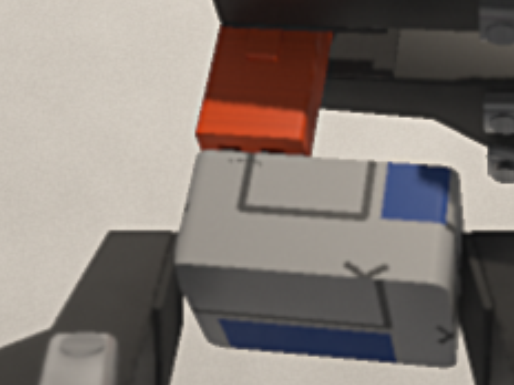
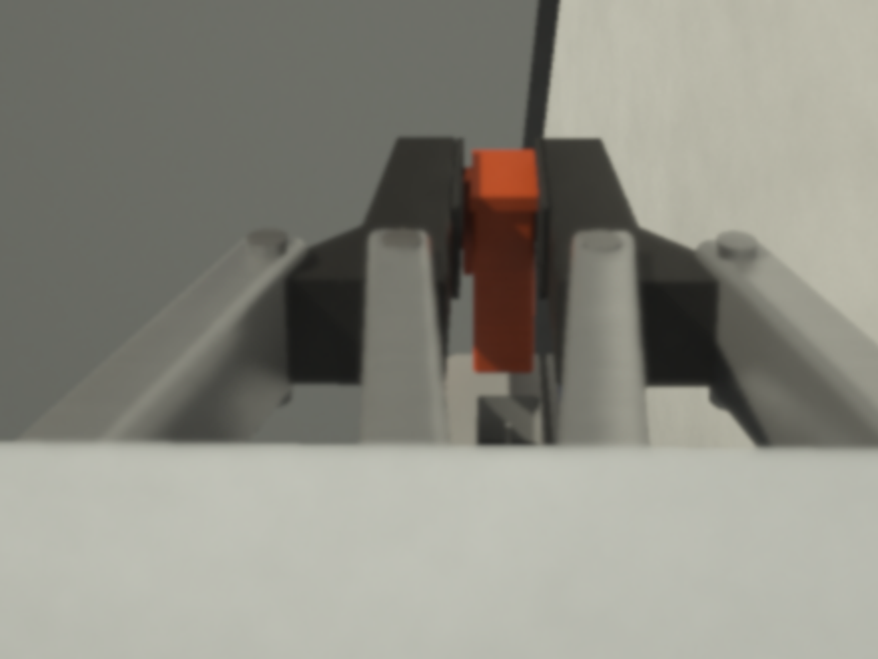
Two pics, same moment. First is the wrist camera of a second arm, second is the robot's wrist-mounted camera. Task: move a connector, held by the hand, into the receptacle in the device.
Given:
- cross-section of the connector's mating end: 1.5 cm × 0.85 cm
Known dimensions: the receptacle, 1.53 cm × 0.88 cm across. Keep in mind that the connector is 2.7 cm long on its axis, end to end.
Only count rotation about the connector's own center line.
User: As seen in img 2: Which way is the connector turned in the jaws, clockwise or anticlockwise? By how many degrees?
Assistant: 0.0 degrees
